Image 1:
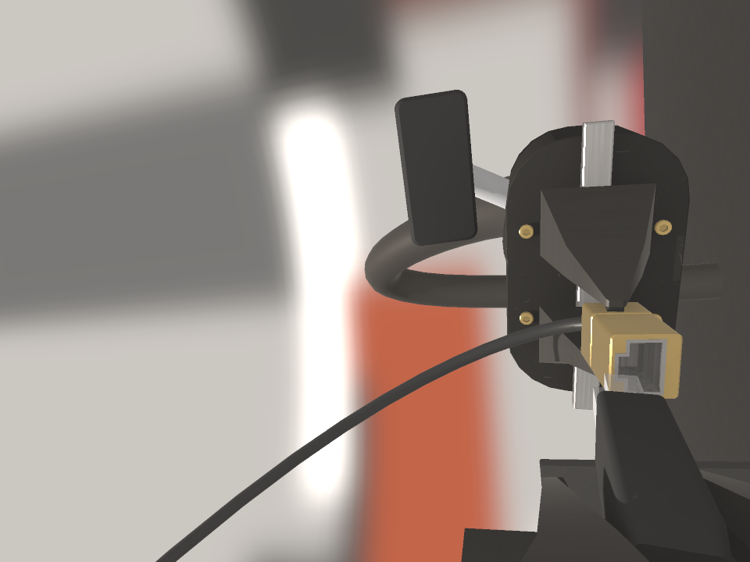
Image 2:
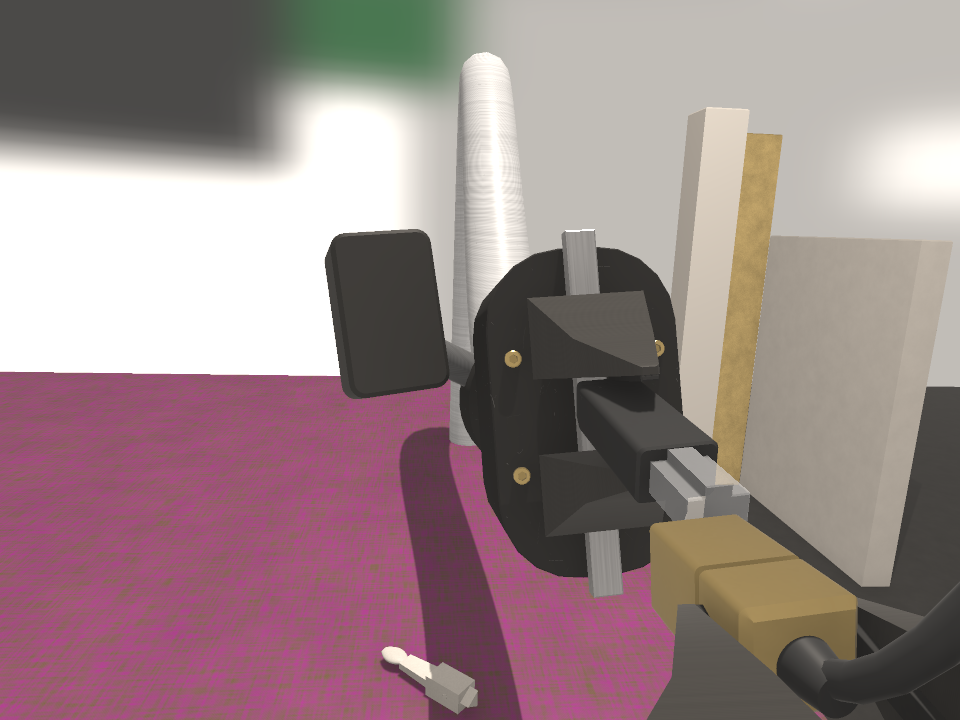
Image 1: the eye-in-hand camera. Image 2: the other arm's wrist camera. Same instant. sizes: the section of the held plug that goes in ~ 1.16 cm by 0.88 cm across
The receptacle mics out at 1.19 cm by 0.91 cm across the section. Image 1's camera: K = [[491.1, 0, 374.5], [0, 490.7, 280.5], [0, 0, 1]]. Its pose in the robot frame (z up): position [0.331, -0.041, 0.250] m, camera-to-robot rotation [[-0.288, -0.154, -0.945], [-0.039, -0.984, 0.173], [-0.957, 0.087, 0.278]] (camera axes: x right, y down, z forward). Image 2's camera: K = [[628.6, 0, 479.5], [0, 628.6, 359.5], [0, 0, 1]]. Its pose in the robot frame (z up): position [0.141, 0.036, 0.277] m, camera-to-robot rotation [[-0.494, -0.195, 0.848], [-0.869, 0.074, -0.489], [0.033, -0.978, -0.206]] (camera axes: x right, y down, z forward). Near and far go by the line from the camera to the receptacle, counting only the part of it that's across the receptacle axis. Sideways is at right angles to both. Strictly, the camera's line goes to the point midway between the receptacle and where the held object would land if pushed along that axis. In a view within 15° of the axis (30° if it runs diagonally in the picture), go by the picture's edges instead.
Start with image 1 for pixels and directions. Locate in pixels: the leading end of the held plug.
(619, 398)

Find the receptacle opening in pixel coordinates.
(645, 367)

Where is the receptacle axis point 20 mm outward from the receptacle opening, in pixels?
(683, 409)

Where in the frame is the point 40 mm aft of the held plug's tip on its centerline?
(652, 512)

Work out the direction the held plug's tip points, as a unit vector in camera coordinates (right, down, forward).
[0.34, -0.20, 0.92]

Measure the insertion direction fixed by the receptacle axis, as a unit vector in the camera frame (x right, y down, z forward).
[0.17, -0.22, 0.96]

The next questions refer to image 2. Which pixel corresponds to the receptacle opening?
(694, 561)

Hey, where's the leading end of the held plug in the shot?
(717, 514)

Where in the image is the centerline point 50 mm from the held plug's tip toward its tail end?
(612, 407)

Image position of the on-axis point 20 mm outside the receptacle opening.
(647, 516)

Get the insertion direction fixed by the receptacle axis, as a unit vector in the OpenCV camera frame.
[0.13, 0.12, -0.98]

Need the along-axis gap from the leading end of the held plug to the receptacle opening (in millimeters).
3.5 mm

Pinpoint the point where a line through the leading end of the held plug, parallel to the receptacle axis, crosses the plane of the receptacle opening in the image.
(728, 521)

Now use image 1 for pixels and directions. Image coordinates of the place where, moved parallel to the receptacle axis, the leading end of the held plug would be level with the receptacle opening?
(615, 391)

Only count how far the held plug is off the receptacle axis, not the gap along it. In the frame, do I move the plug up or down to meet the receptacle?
up

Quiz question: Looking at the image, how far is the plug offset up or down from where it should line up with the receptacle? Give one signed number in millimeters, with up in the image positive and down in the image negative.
-6.4 mm

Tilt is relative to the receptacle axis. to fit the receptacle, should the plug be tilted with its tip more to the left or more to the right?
left

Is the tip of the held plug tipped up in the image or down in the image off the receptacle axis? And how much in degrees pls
0°

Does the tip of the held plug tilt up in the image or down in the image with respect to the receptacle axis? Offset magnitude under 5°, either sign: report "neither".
neither

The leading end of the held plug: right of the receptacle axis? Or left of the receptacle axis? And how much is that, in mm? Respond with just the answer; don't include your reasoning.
Left, 5.7 mm
